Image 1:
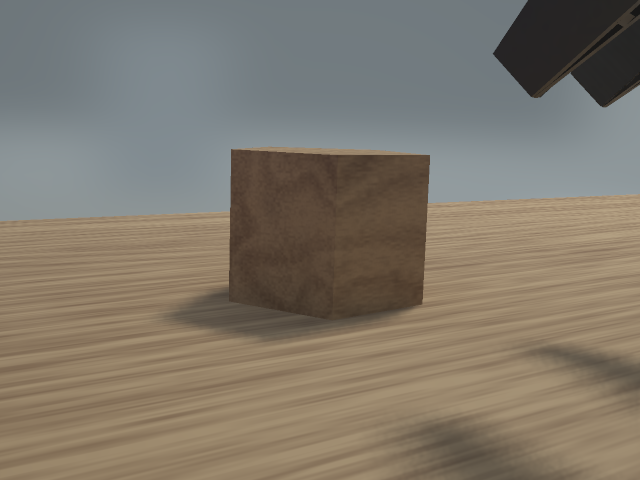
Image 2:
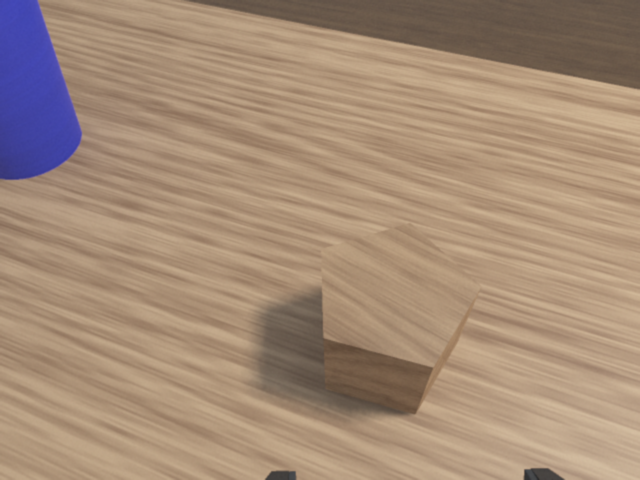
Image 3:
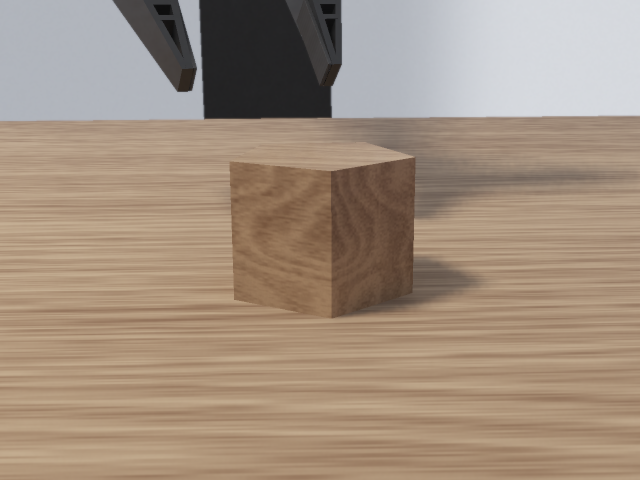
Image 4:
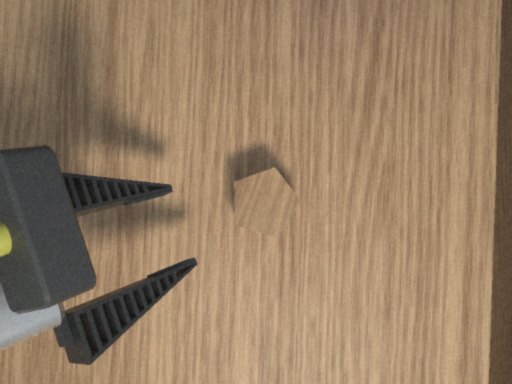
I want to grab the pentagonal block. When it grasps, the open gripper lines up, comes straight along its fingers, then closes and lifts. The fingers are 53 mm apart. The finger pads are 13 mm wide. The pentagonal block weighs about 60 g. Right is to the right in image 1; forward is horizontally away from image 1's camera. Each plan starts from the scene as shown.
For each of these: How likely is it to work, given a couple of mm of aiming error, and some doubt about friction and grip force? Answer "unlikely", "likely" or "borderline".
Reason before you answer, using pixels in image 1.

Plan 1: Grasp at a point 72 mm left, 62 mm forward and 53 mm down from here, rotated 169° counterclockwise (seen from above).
Open fingertips: (210, 255) and (328, 241)
Their height above the table: 11 mm
Way in: clear.
The fingers overlap it by 10 mm from their tips.
They meet a corner or a slope.
That's too steep for friction to hold.
Answer: unlikely

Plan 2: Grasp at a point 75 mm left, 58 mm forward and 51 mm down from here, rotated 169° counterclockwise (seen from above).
Open fingertips: (199, 251) and (319, 237)
Their height above the table: 13 mm
Way in: clear.
The fingers overlap it by 10 mm from their tips.
They meet a corner or a slope.
That's too steep for friction to hold.
Answer: unlikely

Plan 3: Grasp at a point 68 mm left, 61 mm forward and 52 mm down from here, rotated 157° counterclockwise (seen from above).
Open fingertips: (216, 249) and (352, 240)
Their height above the table: 13 mm
Way in: clear.
The fingers overlap it by 15 mm from their tips.
They meet a corner or a slope.
That's too steep for friction to hold.
Answer: unlikely

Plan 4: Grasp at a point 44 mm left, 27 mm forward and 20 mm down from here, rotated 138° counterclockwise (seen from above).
Open fingertips: (277, 153) and (455, 157)
Their height above the table: 44 mm
Way in: a finger hits the pentagonal block at (265, 151).
Answer: unlikely

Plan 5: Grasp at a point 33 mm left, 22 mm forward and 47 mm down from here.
Open fingertips: (357, 263) and (443, 241)
Their height above the table: 18 mm
Way in: clear.
The fingers overlap it by 5 mm from their tips.
They only catch its edge, so the first finger pushes it aside.
Answer: unlikely
